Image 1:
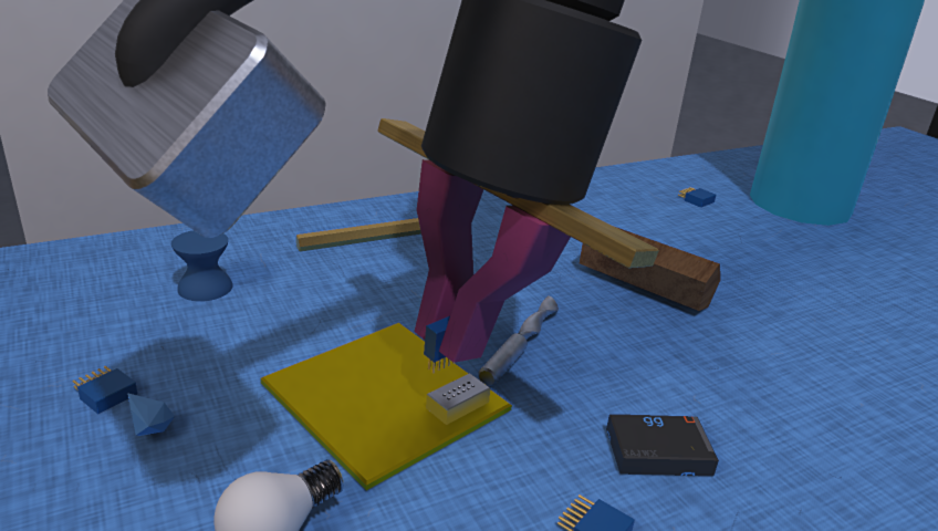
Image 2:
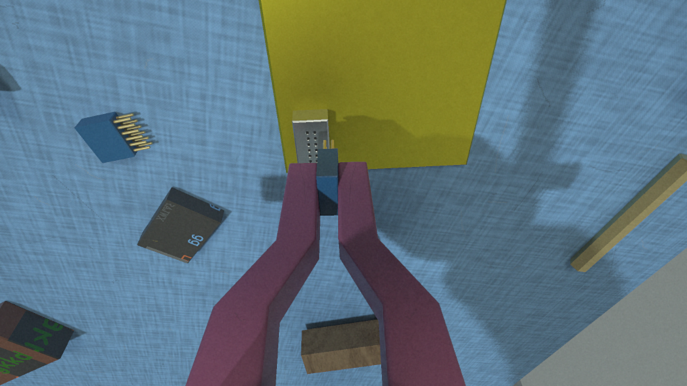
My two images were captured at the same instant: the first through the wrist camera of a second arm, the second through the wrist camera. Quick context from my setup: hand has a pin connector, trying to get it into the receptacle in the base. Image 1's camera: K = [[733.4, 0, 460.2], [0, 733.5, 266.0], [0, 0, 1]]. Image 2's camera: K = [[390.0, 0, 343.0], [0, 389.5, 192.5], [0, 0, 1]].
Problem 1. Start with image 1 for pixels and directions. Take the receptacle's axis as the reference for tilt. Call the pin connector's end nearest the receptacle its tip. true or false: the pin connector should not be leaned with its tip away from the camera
true
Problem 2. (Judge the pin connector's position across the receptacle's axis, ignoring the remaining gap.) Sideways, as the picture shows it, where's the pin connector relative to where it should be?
Too far left
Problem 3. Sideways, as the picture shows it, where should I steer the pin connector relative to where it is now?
Further right
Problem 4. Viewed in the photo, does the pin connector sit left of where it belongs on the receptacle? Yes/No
Yes
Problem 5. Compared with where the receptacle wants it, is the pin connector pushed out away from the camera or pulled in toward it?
Pushed out
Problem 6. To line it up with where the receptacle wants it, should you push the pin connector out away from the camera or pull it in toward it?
Pull in
